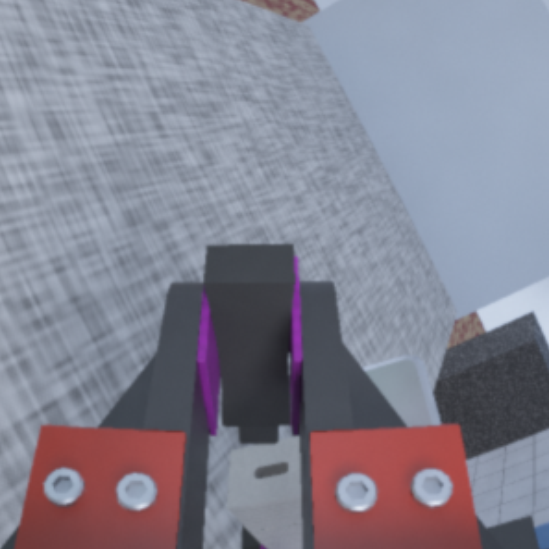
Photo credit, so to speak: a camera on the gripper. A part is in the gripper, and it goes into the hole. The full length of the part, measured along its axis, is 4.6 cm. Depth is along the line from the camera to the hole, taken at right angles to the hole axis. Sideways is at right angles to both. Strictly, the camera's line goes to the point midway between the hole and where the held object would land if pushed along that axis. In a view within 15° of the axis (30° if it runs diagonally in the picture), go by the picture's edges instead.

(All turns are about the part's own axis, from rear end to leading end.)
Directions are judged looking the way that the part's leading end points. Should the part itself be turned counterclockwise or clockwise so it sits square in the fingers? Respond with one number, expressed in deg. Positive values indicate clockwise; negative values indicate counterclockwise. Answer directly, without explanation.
0
